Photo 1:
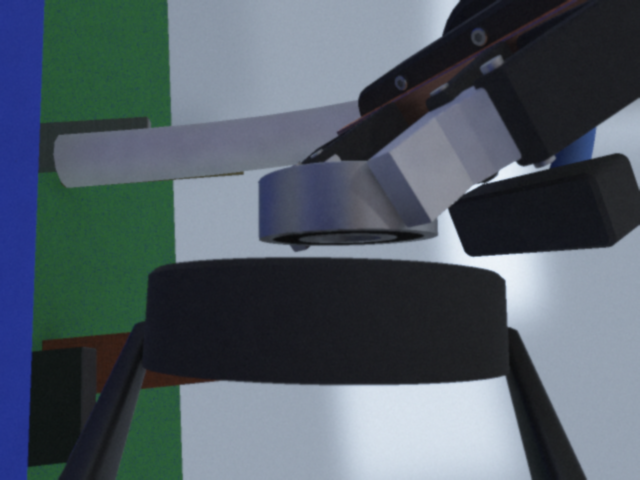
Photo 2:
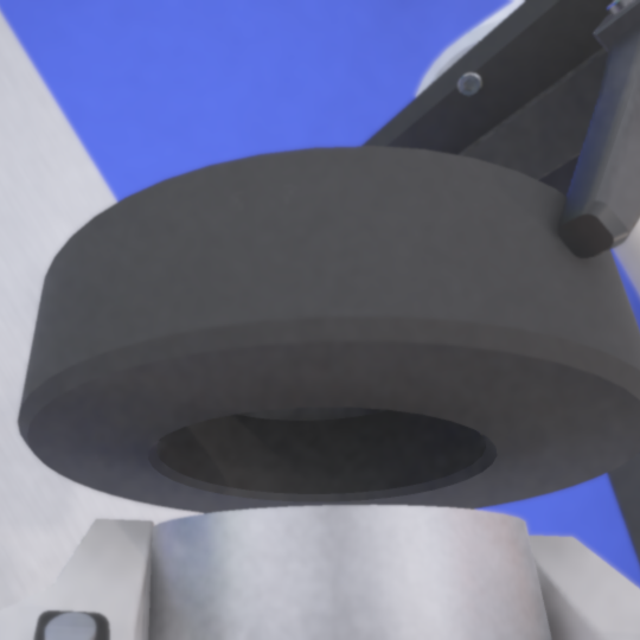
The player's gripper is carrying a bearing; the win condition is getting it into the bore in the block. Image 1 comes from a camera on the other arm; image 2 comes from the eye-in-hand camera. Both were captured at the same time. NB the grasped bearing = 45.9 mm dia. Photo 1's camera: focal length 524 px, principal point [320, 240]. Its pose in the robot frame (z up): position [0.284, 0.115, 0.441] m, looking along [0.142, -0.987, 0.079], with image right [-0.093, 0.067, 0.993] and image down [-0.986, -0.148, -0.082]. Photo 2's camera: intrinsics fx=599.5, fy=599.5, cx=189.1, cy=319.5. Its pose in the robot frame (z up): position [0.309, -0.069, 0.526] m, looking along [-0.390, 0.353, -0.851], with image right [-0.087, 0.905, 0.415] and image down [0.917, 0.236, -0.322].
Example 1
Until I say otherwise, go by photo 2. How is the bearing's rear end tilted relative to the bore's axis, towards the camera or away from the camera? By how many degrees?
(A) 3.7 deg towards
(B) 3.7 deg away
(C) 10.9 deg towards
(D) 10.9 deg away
B
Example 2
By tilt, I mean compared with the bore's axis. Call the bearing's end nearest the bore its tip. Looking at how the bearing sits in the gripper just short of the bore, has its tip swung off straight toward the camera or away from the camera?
Its tip has swung 3.7° toward the camera.
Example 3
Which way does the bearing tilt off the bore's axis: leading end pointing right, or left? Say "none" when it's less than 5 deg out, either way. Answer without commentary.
none
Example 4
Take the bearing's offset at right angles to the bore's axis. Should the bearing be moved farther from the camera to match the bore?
Yes
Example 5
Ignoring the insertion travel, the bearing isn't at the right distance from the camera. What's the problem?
It's too close to the camera.
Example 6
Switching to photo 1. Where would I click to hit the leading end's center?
[347, 238]
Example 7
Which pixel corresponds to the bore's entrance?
[328, 276]
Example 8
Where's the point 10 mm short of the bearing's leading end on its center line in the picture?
[346, 200]
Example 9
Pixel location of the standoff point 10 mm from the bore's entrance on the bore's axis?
[328, 237]
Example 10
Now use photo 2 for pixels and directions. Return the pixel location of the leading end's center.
[328, 531]
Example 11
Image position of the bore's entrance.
[313, 465]
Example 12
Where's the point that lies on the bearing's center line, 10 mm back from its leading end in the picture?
[335, 617]
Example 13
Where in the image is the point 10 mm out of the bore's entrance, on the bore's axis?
[318, 537]
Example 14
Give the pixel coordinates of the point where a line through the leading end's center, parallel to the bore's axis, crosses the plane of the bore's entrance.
[323, 455]
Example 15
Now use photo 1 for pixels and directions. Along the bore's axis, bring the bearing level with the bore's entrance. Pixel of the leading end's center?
[347, 277]
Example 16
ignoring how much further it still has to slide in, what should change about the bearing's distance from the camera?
make it closer
